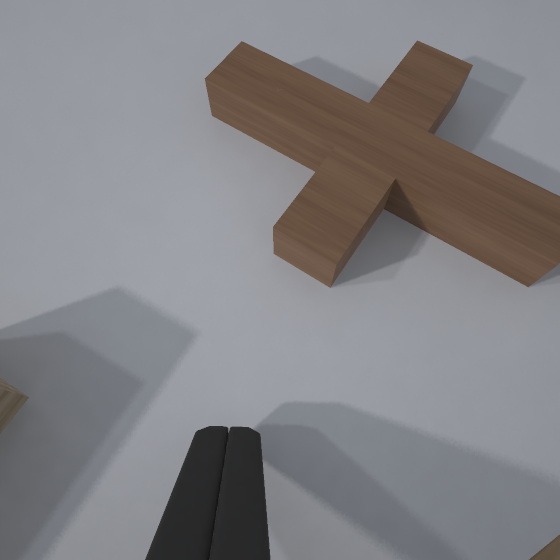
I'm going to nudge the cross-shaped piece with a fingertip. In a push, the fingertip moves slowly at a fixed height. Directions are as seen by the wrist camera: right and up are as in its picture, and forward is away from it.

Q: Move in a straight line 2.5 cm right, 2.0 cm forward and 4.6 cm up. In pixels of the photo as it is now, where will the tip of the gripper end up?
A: (344, 211)

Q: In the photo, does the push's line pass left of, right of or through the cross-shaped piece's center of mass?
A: Through it

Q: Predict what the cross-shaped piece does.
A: It slides along with almost no turn.

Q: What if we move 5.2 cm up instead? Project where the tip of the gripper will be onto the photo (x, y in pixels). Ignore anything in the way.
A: (229, 166)

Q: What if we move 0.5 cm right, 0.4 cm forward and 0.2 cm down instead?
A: (259, 443)
